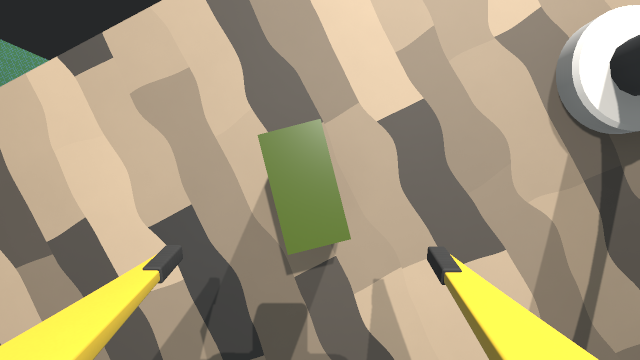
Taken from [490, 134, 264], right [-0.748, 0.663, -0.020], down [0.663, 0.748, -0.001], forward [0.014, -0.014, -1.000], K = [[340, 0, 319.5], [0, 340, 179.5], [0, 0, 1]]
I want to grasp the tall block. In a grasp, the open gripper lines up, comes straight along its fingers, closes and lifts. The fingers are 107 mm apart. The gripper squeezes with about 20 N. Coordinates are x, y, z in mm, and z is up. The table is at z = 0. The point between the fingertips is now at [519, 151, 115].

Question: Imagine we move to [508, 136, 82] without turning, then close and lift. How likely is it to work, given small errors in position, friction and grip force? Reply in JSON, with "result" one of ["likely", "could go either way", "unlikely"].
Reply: {"result": "could go either way"}
